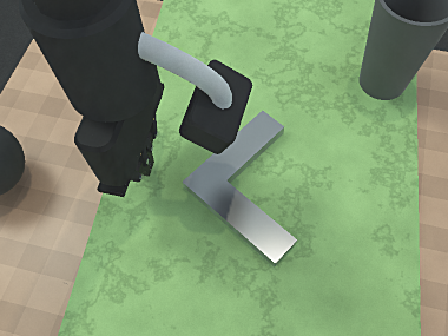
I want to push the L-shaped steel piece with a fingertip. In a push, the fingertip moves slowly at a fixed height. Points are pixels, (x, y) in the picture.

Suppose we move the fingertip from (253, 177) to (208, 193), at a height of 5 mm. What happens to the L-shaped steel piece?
It slides along with almost no turn.
